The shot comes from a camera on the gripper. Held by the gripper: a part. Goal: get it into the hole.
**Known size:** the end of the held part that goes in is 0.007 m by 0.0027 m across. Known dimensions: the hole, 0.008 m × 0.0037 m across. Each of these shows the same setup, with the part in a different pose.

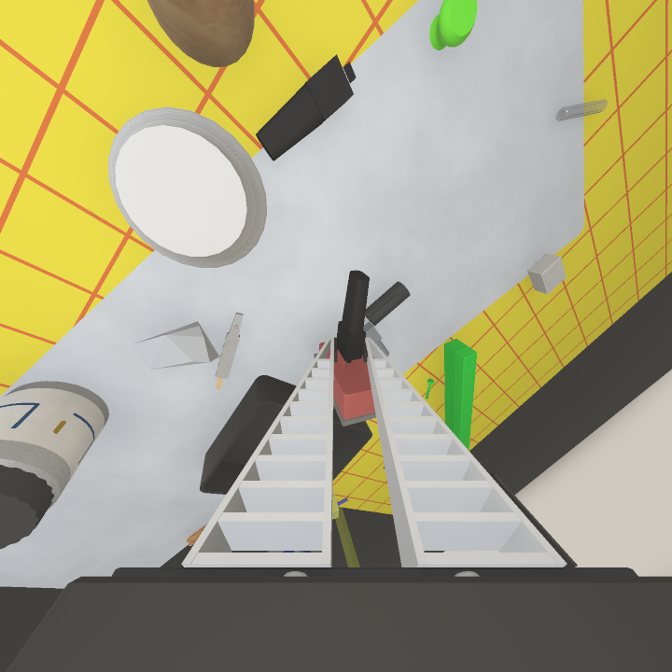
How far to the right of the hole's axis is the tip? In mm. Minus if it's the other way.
2
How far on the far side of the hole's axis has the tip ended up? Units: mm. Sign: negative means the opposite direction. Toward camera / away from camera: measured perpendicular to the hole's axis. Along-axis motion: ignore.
4
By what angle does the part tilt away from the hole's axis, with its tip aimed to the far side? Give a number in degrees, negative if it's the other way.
5.3
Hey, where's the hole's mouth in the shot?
[344, 366]
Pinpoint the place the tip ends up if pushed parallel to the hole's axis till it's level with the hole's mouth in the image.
[347, 363]

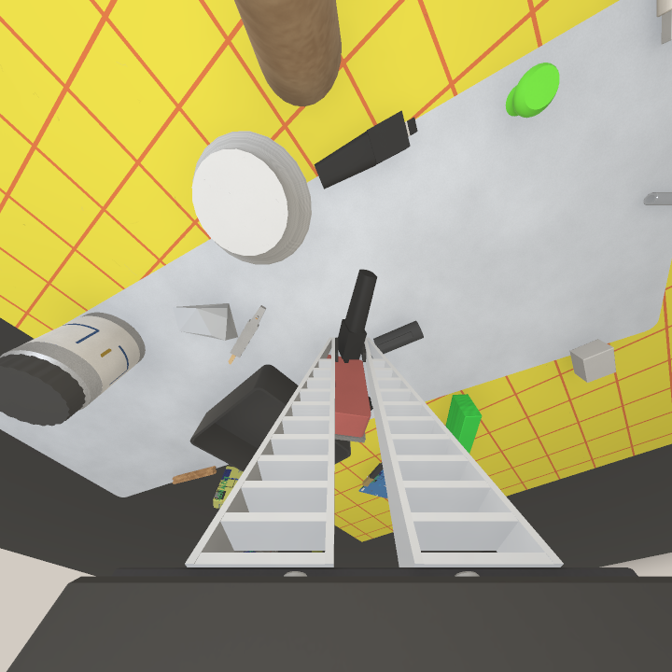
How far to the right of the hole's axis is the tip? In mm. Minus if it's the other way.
4
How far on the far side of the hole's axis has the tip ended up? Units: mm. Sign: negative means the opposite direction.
1
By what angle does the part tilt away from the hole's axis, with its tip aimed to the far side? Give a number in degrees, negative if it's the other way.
0.0
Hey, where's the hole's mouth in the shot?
[333, 383]
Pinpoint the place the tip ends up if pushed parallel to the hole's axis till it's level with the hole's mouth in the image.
[339, 383]

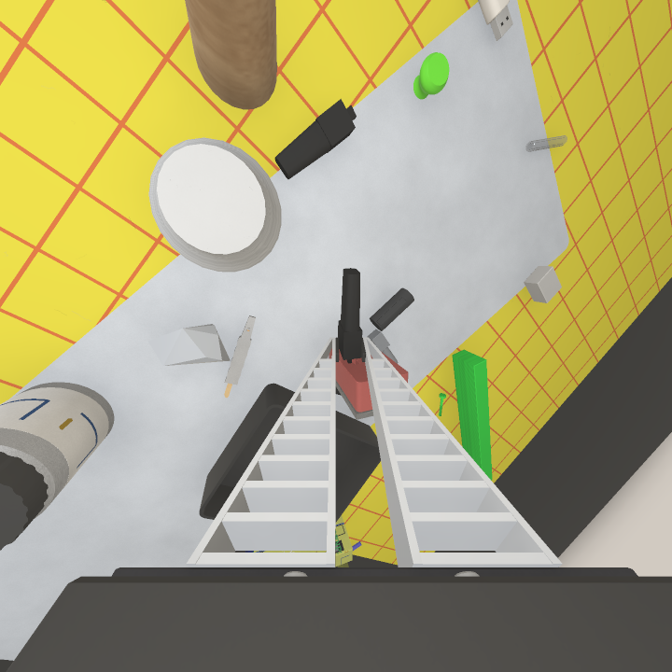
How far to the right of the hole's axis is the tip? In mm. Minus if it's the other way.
-5
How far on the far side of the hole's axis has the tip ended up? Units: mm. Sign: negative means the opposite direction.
0
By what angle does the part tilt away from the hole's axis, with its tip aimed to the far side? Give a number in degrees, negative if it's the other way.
10.6
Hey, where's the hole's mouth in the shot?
[355, 361]
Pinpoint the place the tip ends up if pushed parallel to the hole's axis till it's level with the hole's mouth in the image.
[348, 361]

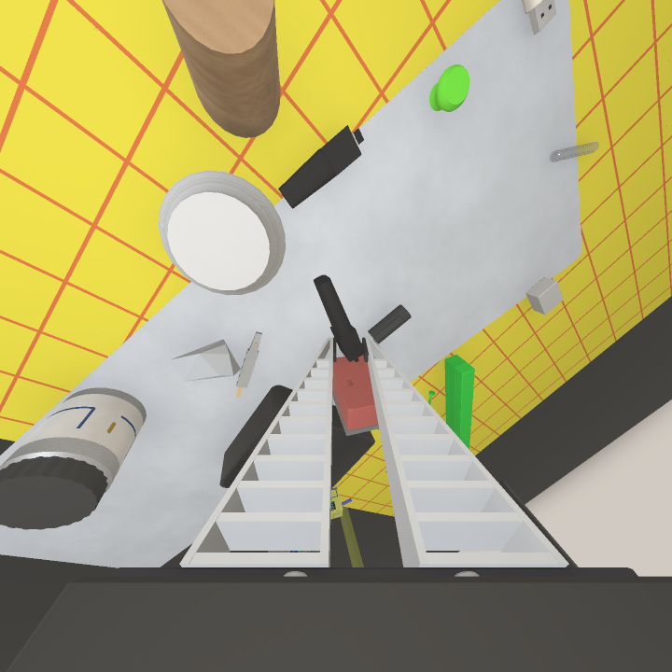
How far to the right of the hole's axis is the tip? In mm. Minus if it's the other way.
3
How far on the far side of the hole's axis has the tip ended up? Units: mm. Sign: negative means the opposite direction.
-9
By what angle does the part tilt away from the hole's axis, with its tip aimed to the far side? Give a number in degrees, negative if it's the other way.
6.7
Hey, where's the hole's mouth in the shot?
[349, 382]
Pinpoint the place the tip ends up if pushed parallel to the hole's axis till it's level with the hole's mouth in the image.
[353, 389]

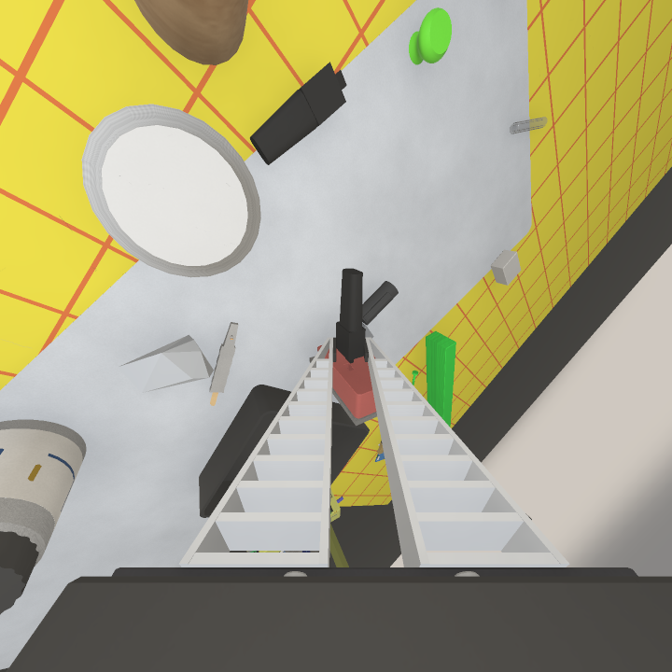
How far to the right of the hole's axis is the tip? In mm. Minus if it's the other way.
0
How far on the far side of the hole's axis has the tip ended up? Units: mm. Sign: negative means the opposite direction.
0
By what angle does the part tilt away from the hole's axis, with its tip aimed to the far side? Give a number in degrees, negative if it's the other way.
0.0
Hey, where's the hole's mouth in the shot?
[349, 366]
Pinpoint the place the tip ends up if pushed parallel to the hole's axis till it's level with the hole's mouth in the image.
[349, 366]

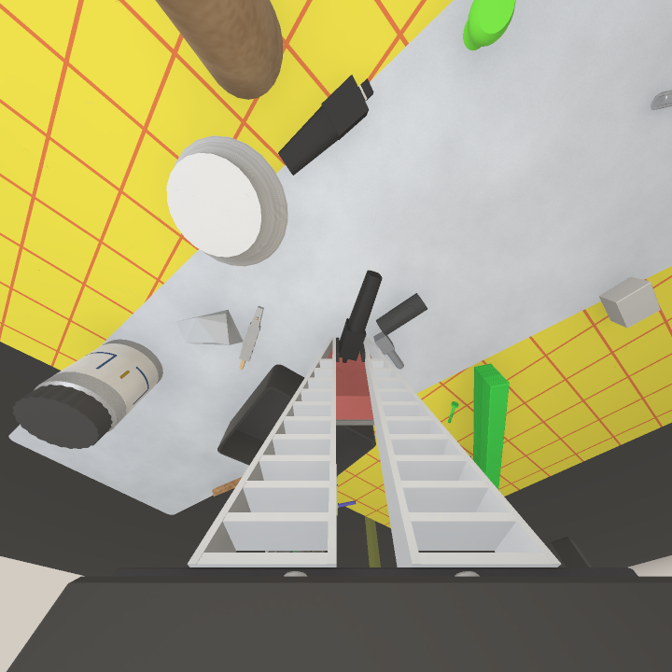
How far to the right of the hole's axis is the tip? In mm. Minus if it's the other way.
4
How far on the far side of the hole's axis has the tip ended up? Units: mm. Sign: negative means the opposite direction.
-2
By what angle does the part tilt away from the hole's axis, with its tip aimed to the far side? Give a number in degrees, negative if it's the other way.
-0.5
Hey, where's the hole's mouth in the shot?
[338, 369]
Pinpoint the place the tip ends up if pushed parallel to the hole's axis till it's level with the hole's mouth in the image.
[343, 370]

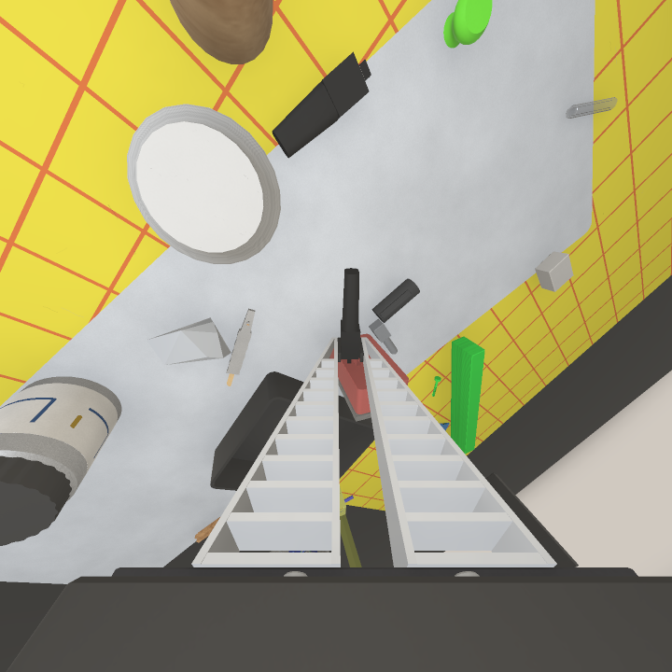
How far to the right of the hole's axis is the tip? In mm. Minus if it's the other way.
-5
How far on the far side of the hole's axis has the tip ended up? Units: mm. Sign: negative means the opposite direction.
-1
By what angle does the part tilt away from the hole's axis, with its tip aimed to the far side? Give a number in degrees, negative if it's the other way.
0.0
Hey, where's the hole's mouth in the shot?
[356, 361]
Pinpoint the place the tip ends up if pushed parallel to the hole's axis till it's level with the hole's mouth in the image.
[348, 362]

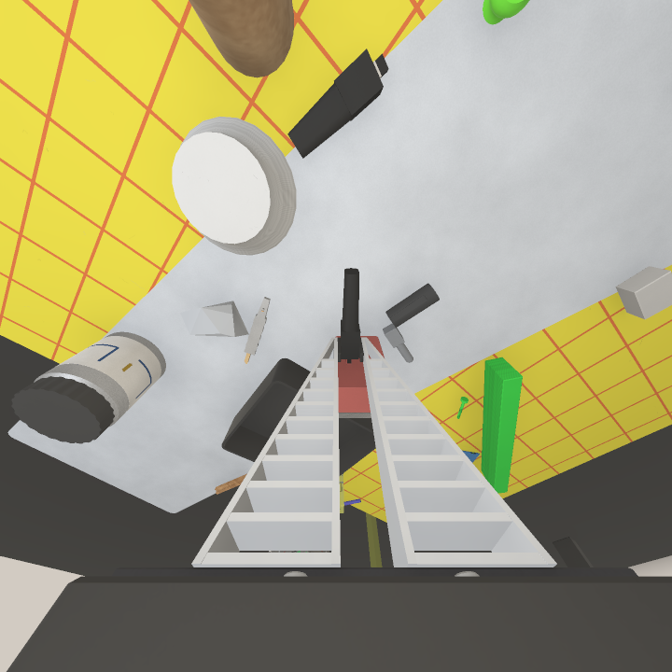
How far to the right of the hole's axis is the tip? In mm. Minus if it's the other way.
0
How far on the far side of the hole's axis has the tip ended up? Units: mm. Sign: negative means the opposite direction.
0
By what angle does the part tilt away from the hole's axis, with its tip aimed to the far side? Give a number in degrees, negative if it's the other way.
0.0
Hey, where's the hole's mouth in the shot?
[349, 360]
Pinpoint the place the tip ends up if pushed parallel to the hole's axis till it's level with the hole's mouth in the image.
[349, 360]
